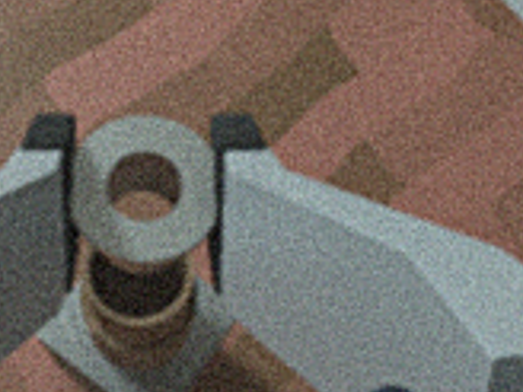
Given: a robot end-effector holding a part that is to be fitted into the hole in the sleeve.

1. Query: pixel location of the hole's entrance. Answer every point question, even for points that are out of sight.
[137, 270]
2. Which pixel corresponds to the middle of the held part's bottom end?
[142, 223]
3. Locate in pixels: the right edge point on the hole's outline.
[187, 269]
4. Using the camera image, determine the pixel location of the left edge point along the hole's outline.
[88, 269]
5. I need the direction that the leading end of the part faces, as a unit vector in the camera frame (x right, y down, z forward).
[-0.01, 0.50, 0.87]
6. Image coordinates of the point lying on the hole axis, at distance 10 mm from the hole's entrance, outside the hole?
[137, 257]
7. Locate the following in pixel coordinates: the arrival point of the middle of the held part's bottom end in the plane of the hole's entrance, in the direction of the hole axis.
[143, 261]
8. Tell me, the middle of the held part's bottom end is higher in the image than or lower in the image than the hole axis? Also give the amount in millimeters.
2 mm higher
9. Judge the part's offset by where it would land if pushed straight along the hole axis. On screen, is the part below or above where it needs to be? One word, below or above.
above
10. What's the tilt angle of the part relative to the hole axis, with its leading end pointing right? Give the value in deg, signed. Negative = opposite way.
-1
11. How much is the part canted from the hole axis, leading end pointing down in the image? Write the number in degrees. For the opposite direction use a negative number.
2
